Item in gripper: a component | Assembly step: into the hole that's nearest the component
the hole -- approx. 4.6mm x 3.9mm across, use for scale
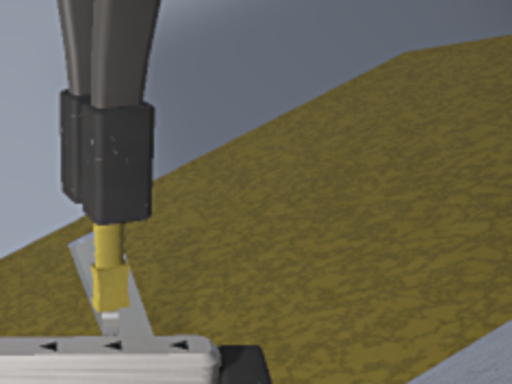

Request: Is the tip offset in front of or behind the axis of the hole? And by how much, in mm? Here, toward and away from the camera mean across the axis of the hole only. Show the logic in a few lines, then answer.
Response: Tip at [111, 333], hole at [115, 345]
Gap along the axis ≈ 1.3 mm
Pushed straight in, it lands at [111, 339]
Its miss has a component of 6.5 px away from the viewer
Scale that way ≈ 2.03 px/mm
Offset = 6.5 / 2.03 = 3.2 mm
=> Behind, 3.2 mm

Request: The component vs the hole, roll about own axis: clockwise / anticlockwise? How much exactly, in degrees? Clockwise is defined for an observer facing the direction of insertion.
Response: Can't tell exactly from this view: probably between 27° clockwise and 35° anticlockwise. I'd look again from closer, or from another side.
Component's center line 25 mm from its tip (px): [109, 230]
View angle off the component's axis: 62°
